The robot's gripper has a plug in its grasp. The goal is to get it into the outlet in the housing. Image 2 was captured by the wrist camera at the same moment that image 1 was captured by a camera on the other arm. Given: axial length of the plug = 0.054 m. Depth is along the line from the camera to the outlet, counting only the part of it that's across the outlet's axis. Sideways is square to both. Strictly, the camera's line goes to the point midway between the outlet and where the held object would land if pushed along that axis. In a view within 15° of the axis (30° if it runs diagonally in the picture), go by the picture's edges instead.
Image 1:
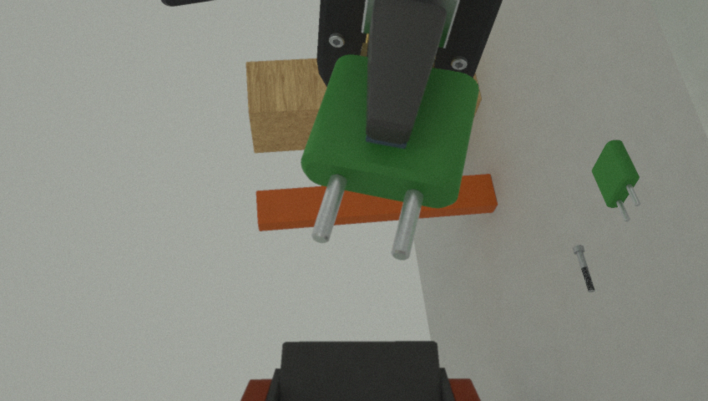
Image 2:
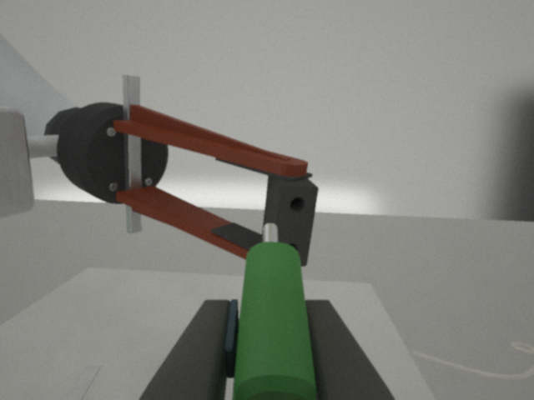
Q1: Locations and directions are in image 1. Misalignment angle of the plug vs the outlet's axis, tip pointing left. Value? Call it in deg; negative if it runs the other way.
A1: 14

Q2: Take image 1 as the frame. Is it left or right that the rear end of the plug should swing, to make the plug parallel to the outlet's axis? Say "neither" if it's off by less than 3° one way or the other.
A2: Left

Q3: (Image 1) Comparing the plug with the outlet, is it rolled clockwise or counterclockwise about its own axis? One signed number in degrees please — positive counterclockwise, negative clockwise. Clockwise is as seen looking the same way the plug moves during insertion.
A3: 0

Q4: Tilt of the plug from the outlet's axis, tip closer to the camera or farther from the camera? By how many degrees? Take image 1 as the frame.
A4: 9° farther

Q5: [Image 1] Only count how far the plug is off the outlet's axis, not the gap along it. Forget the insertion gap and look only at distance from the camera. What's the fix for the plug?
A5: Move it away from the camera.

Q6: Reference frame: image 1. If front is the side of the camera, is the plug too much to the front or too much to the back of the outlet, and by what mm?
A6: Too much to the front, 14.8 mm.

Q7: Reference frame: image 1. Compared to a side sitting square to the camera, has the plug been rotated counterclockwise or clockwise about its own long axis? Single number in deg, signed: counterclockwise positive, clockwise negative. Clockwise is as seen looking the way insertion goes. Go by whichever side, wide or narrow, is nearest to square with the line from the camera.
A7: -8

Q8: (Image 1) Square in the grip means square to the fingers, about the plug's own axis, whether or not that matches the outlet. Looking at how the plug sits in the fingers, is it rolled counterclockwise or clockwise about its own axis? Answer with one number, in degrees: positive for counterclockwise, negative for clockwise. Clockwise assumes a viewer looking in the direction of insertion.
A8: -7
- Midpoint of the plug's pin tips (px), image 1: (359,247)
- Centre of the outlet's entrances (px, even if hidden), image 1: (359,356)
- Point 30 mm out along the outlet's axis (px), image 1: (359,250)
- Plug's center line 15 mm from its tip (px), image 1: (374,194)
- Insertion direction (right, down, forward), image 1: [0.00, 0.75, -0.66]
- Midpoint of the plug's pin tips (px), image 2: (266,251)
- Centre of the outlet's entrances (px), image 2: (294,228)
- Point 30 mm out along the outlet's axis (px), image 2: (320,267)
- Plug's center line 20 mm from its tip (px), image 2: (266,300)
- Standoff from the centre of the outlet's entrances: 19.7 mm
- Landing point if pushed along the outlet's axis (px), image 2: (256,227)
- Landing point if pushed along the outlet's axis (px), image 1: (359,323)
